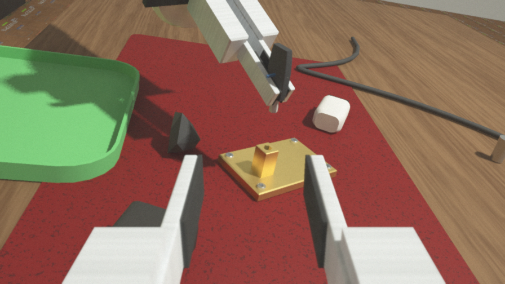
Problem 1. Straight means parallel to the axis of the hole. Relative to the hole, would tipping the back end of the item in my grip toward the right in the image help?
Yes
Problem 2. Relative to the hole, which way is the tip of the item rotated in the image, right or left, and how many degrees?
Right, 3.6 degrees
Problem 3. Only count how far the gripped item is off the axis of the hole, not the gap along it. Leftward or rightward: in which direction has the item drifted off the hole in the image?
Leftward
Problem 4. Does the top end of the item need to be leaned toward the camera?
No
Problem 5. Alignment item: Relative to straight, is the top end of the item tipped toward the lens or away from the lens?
The top end is tipped 3.8° toward the lens.
